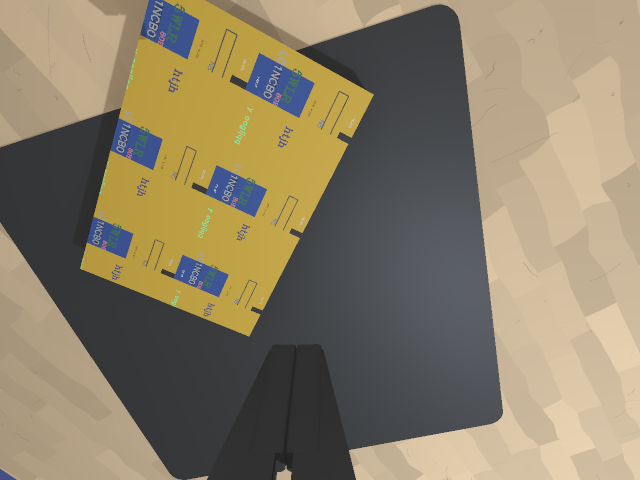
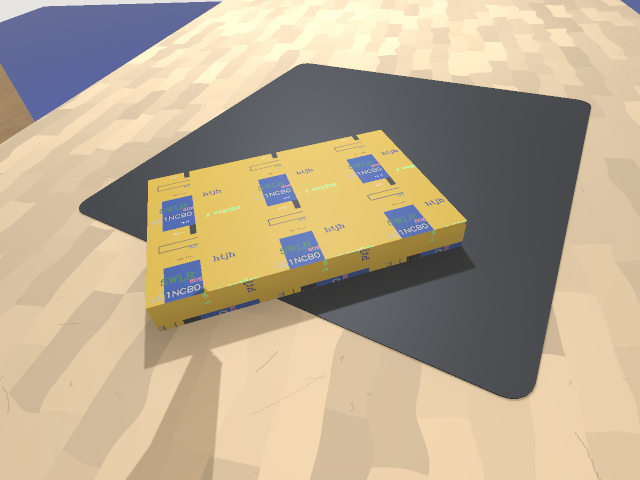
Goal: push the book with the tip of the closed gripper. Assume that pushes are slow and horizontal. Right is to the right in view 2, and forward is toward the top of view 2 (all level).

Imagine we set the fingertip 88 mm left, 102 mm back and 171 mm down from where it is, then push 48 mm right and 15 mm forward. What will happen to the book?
It slides along with almost no turn.
